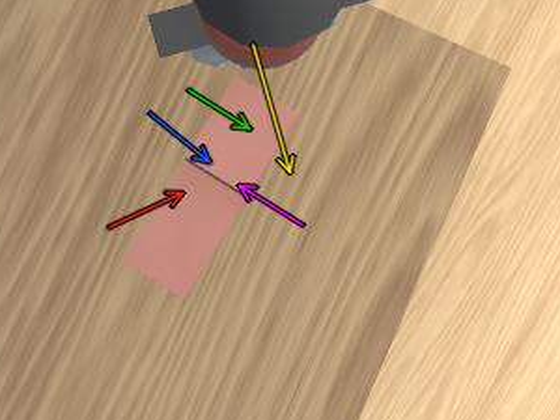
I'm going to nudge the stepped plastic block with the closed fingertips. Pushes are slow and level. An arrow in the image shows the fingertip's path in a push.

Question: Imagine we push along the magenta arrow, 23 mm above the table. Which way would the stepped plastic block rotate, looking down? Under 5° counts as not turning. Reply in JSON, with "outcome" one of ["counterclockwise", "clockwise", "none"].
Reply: {"outcome": "none"}
